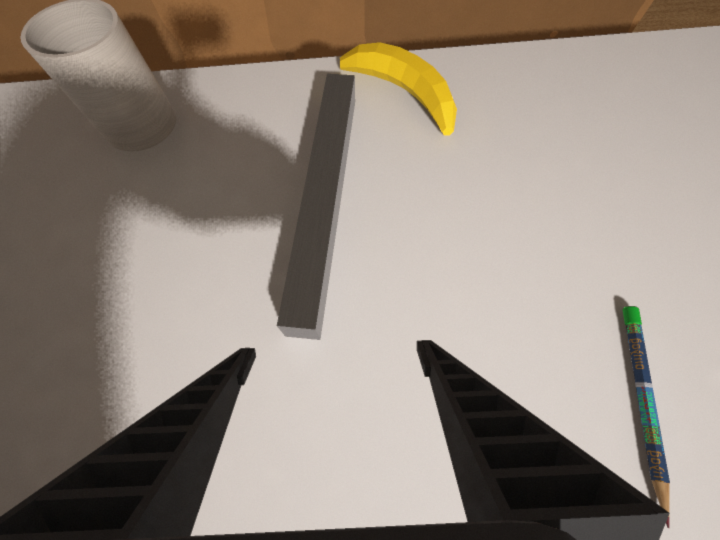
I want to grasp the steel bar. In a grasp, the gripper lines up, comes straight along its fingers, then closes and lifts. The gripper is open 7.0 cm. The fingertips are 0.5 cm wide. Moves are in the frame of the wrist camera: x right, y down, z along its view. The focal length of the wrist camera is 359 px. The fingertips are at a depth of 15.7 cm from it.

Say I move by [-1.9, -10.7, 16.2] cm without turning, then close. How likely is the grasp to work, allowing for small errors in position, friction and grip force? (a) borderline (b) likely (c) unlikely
a

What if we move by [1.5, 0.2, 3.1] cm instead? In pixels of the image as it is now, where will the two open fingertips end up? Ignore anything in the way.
[301, 341] and [435, 335]

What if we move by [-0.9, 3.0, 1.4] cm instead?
[244, 408] and [391, 402]

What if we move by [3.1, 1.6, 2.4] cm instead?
[332, 373] and [470, 367]

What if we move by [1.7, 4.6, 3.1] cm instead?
[305, 425] and [439, 419]
